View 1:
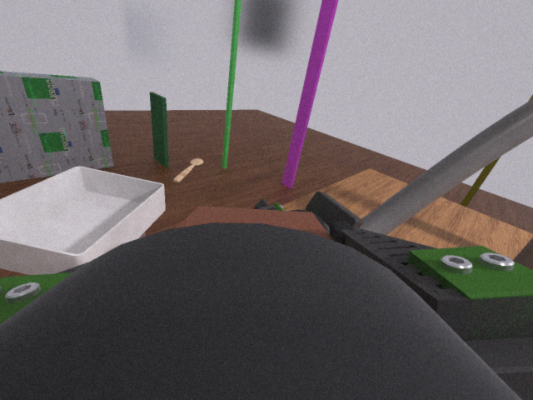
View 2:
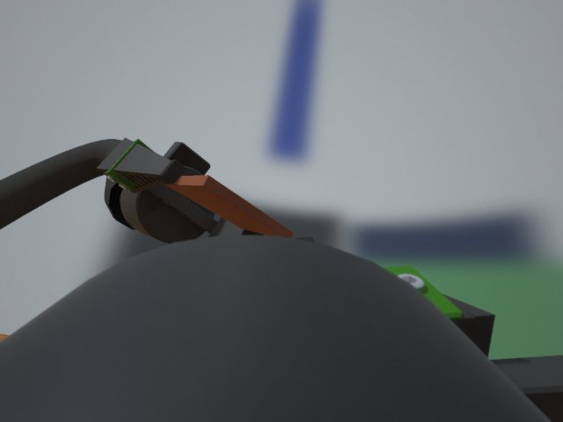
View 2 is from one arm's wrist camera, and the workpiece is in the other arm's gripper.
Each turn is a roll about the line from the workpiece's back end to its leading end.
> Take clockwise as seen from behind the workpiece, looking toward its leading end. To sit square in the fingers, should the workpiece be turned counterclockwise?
Yes
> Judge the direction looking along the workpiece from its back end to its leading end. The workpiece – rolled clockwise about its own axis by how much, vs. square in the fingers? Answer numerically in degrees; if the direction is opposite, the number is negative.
7
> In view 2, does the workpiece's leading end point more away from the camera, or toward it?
Toward
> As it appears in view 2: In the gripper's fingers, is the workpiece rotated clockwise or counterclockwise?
Counterclockwise
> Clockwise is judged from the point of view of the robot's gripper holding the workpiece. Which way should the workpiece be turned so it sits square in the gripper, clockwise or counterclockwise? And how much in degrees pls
Counterclockwise, 7°
